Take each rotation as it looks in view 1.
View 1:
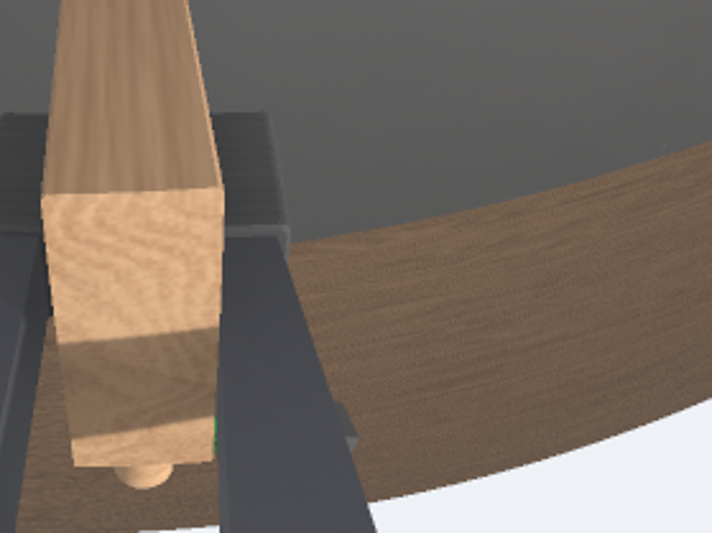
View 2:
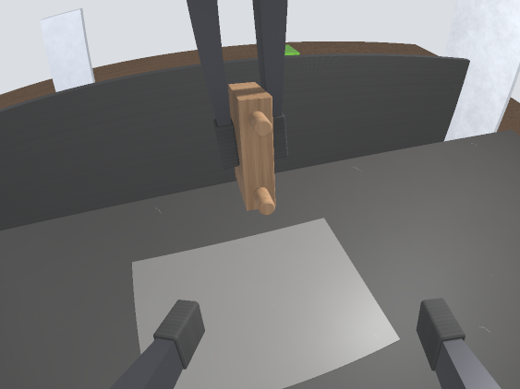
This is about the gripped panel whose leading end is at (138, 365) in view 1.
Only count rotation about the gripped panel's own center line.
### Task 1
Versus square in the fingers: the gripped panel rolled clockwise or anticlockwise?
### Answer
Anticlockwise

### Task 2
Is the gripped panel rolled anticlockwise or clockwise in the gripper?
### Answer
Anticlockwise
